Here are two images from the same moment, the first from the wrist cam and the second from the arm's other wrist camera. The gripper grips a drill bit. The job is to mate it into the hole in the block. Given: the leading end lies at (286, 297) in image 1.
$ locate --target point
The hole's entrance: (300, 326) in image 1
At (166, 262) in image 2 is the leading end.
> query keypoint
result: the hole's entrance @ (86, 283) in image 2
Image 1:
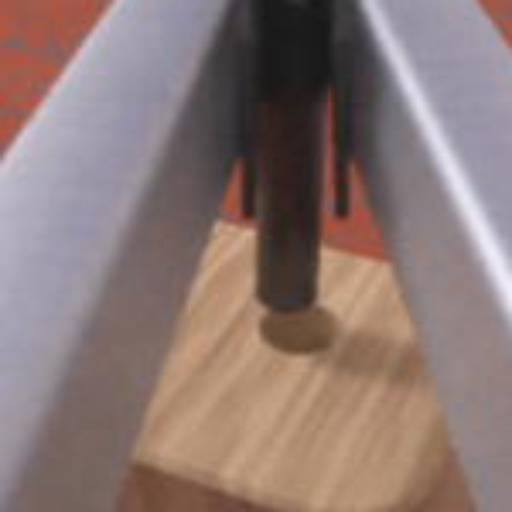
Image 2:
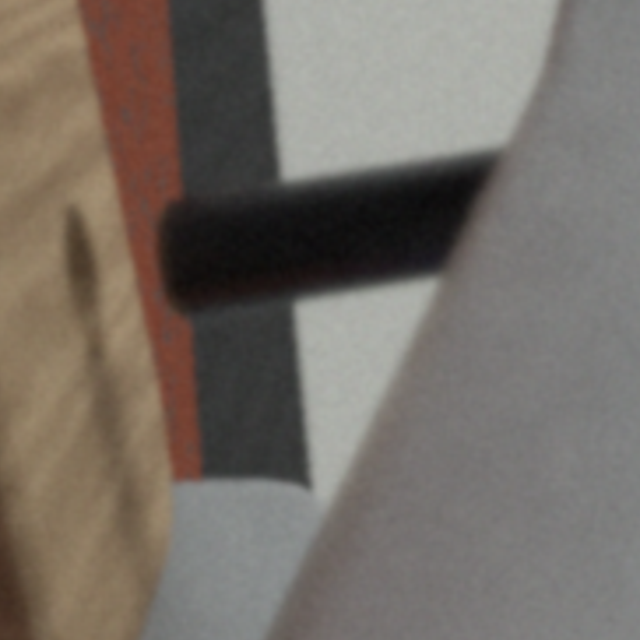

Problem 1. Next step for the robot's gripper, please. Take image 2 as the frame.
Tilt the drill bit's back end 2° toward the top of the picture, pivoting on its leading end. Shift the drill bit 2.2 mm further from the camera. Then slide it straight in.
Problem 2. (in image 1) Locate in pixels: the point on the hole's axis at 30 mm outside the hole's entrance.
(300, 66)
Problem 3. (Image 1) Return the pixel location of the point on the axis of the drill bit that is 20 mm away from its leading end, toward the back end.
(292, 124)
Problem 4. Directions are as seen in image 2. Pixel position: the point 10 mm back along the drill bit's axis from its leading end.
(350, 231)
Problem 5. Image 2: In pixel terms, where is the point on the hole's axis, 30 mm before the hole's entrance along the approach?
(618, 175)
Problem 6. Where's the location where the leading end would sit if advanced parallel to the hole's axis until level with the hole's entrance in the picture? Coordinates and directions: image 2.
(77, 280)
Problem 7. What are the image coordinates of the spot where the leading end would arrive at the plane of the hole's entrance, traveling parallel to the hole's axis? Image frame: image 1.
(286, 336)
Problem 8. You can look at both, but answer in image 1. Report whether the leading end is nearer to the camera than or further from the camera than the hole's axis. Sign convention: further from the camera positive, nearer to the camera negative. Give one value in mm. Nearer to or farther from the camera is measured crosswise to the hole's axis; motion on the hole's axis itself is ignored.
-1.7
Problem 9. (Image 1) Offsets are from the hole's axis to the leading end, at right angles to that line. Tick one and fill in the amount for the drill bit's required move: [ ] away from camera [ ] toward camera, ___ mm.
Away from camera, 1.7 mm
